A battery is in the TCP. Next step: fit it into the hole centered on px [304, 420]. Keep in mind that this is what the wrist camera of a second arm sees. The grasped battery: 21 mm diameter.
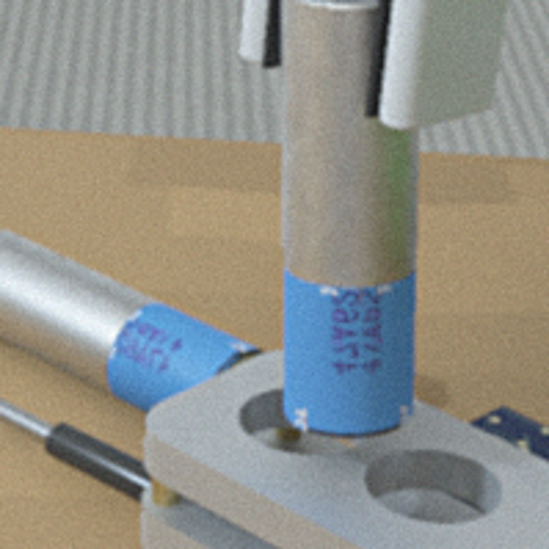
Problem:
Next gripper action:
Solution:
Swing the battery's top 5° to the right and 4° toward the viewer, pivoting on its tip. Shift the battery 0.72 cm to the left and 0.67 cm away from the viewer. Then push it straight in.
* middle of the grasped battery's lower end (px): (349, 411)
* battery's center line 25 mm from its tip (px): (350, 268)
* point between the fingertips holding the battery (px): (364, 80)
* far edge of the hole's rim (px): (308, 388)

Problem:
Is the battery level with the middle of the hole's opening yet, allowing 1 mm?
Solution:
no
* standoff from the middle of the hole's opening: 0.64 cm
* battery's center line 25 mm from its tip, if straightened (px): (364, 274)
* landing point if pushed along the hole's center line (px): (345, 445)
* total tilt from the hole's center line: 7°
